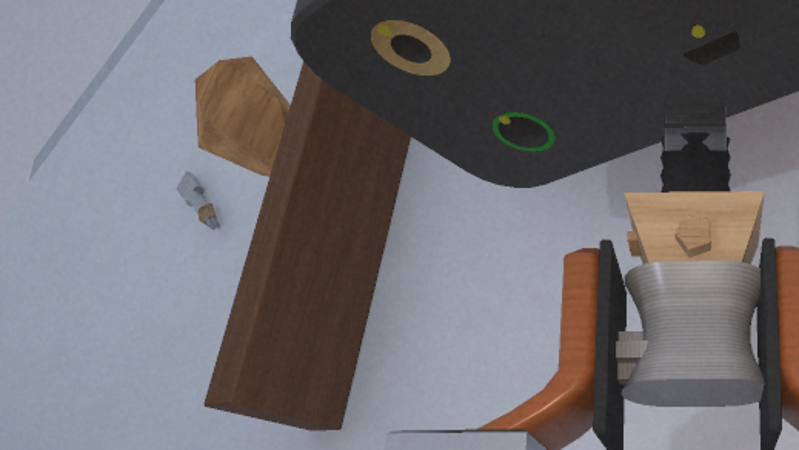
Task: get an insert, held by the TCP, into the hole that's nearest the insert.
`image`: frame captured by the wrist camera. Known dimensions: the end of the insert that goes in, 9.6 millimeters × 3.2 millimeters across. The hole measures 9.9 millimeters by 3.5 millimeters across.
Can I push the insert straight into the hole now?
Not yet. Tilt the insert's back end 4° left, pivoting on its leading end. Twist it 32° counterclockwise, as seen from its back end. Move the insert 2.4 mm right and 3.8 mm closer to the camera. Then push it straight in.
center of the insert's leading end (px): [695, 110]
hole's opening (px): [714, 50]
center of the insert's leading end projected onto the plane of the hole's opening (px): [698, 66]
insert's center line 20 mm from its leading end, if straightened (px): [687, 223]
